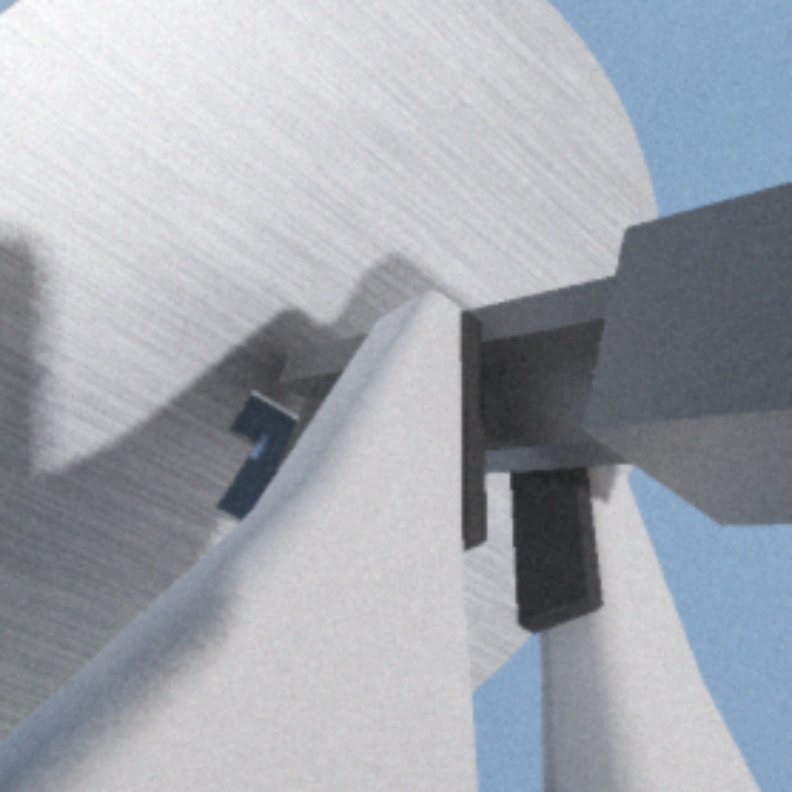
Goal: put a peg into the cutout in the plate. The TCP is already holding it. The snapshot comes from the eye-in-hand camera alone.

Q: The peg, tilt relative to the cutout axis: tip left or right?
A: left
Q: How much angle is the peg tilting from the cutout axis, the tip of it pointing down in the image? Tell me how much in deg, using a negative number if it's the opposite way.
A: 19
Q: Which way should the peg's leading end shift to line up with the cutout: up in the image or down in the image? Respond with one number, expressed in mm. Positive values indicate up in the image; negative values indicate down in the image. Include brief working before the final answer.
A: Tip at (309, 425), cutout at (265, 468)
Gap along the axis ≈ 4.2 mm
Pushed straight in, it lands at (295, 415)
Its miss has a component of 46.1 px up in the image
Scale that way ≈ 8.15 px/mm
Offset = 46.1 / 8.15 = 5.7 mm
Answer: -5.7
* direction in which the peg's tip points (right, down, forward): [-0.68, 0.25, 0.69]
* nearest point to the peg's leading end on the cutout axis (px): (279, 480)
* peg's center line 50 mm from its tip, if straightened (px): (590, 628)
